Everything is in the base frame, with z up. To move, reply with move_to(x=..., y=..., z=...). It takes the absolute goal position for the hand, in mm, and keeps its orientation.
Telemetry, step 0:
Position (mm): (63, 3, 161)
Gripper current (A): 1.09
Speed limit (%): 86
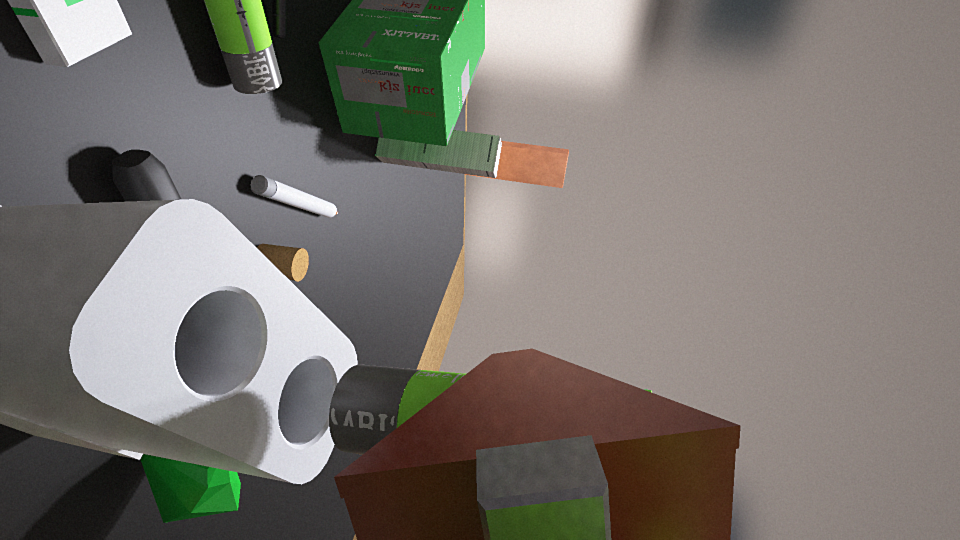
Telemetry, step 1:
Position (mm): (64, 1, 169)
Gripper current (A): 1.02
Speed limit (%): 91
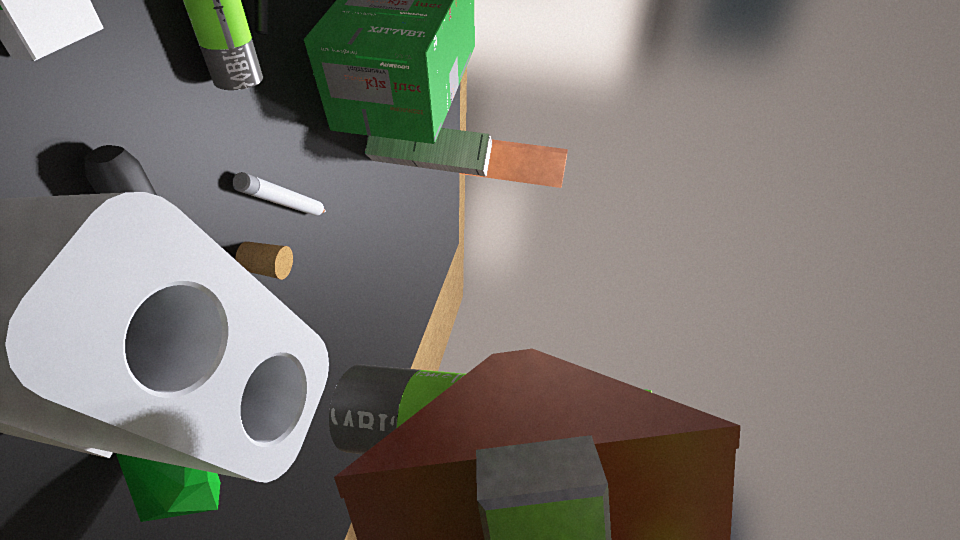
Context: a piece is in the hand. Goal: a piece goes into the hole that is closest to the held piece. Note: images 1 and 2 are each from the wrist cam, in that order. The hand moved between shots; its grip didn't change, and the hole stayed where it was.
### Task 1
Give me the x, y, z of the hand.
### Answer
(64, 1, 169)
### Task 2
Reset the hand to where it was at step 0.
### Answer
move_to(x=63, y=3, z=161)
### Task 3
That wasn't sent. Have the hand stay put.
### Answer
move_to(x=64, y=1, z=169)
